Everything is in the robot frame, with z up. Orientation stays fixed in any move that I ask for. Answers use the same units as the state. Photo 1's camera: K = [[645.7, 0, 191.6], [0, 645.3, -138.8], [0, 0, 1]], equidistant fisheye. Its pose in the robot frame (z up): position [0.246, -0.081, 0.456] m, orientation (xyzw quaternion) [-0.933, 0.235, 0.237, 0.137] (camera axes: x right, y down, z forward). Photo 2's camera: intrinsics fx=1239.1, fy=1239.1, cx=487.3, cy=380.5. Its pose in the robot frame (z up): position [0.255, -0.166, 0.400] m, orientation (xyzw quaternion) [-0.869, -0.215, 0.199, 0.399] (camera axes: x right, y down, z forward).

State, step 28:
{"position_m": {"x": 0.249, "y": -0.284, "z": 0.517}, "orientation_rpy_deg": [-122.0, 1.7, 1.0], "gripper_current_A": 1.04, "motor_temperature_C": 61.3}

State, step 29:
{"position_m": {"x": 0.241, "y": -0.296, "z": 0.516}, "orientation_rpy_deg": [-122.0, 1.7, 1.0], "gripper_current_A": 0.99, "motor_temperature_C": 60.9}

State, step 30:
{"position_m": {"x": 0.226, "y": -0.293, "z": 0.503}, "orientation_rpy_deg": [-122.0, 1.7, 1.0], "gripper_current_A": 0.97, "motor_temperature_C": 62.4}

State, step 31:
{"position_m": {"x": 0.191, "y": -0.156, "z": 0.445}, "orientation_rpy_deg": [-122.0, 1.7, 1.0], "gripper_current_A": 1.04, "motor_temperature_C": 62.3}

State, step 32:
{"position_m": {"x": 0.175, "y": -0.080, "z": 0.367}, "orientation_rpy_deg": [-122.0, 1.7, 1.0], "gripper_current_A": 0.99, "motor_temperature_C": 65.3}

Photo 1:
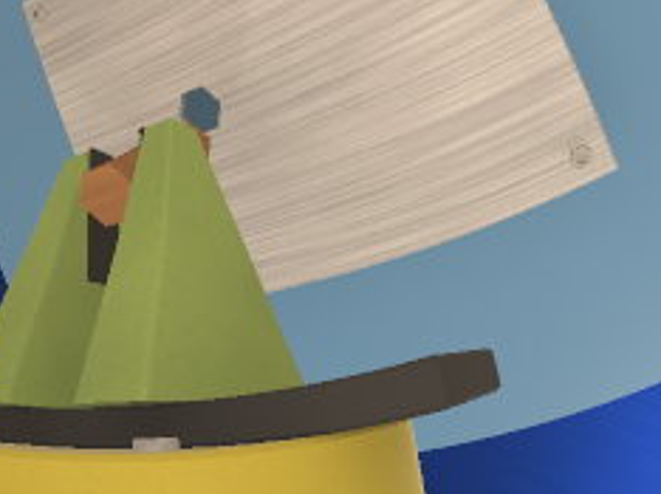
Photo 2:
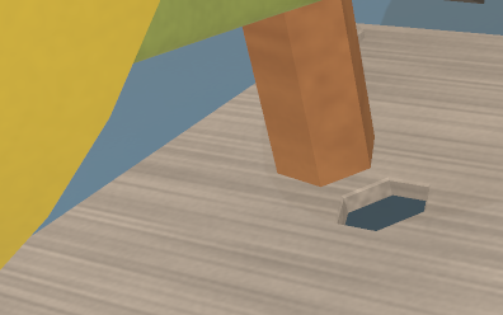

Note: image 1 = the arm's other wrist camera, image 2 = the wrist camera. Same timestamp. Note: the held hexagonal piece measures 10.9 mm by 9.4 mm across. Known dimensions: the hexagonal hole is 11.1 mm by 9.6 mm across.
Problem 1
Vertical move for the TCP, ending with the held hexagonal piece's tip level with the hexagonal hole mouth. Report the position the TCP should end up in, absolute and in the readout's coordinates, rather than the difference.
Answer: {"x": 0.175, "y": -0.080, "z": 0.358}

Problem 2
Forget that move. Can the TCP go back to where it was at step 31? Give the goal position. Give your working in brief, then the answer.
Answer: Now at {"x": 0.175, "y": -0.080, "z": 0.367}
Move by {"x": 0.016, "y": -0.076, "z": 0.078}
x: 0.175 + 0.016 = 0.191
y: -0.080 - 0.076 = -0.156
z: 0.367 + 0.078 = 0.445
Answer: {"x": 0.191, "y": -0.156, "z": 0.445}
